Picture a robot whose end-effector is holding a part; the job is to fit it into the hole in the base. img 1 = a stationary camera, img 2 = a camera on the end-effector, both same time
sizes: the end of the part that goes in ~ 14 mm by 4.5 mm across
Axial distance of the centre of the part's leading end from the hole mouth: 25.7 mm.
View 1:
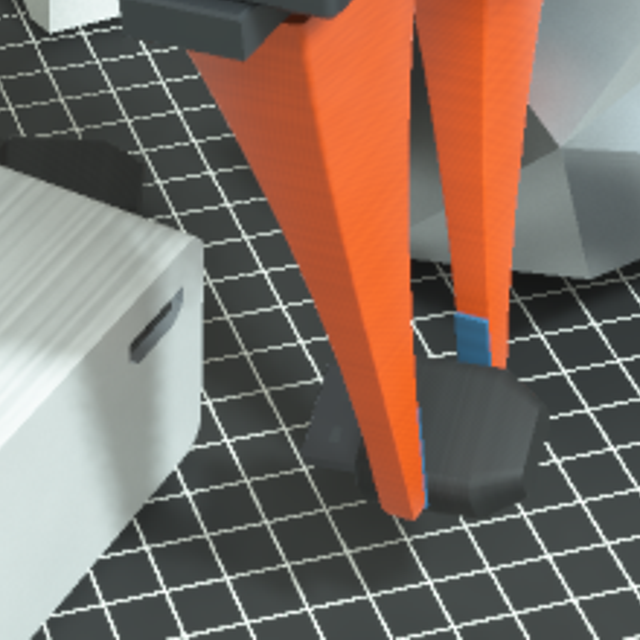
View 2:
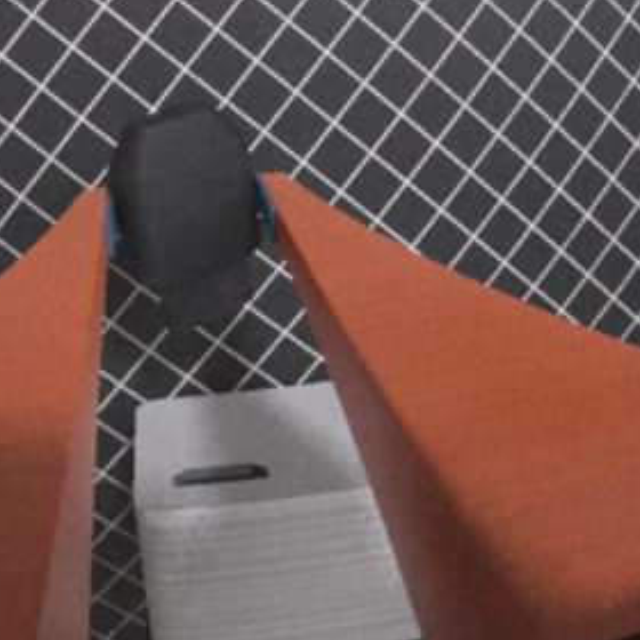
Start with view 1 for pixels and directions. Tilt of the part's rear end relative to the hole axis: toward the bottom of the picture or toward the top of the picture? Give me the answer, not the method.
Up

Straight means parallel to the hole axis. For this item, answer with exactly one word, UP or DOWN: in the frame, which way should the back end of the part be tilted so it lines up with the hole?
DOWN

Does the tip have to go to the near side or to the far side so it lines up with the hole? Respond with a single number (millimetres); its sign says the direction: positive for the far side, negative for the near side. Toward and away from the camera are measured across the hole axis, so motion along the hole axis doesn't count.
-2.9

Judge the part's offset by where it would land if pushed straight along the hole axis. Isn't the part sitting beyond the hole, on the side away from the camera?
Yes

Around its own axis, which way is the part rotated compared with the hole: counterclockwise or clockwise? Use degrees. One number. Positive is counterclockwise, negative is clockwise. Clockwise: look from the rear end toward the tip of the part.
26.1
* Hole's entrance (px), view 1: (156, 329)
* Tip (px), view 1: (317, 417)
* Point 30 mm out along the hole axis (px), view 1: (346, 402)
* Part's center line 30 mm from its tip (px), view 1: (524, 448)
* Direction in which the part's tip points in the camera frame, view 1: [-0.90, -0.05, 0.44]
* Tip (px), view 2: (207, 313)
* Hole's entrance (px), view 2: (220, 474)
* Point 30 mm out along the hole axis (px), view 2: (206, 295)
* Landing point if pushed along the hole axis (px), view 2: (219, 460)
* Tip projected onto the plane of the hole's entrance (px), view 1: (155, 354)

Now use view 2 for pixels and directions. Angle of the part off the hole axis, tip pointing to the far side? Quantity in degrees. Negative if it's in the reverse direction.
10.3

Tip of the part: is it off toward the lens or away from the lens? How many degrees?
Away from the lens, 10.3°
